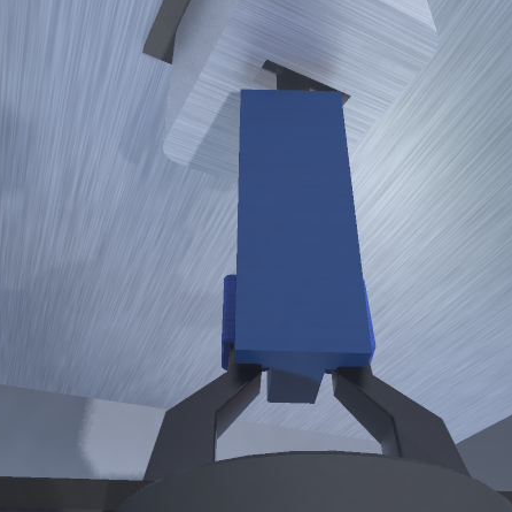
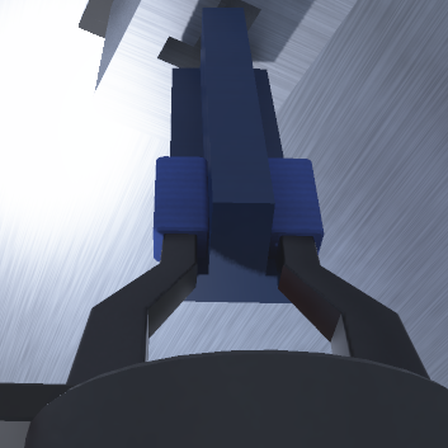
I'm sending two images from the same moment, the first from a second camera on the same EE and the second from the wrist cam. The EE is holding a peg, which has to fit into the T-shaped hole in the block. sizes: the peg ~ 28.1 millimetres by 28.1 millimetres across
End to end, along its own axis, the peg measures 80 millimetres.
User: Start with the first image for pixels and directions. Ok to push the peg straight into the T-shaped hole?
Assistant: No. Turn the peg 25° clockwise, as seen from its tail end. Then slide it straight in.
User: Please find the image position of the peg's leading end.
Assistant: (286, 127)
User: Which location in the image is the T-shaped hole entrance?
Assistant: (285, 112)
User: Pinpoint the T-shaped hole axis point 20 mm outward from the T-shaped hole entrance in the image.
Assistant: (288, 159)
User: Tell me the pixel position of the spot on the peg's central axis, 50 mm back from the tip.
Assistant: (292, 266)
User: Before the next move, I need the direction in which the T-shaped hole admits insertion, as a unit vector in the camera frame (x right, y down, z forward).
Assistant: [0.02, -0.80, 0.60]
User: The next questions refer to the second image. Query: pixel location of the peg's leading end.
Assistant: (220, 51)
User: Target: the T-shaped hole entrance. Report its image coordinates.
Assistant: (220, 40)
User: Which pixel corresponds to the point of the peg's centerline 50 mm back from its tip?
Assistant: (230, 159)
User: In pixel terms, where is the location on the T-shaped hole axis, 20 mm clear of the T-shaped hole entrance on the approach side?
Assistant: (222, 77)
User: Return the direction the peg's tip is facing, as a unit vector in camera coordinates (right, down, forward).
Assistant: [0.03, -0.60, 0.80]
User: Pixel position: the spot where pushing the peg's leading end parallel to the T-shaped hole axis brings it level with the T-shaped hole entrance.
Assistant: (219, 39)
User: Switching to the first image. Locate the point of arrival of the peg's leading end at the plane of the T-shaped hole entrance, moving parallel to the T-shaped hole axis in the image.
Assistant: (285, 112)
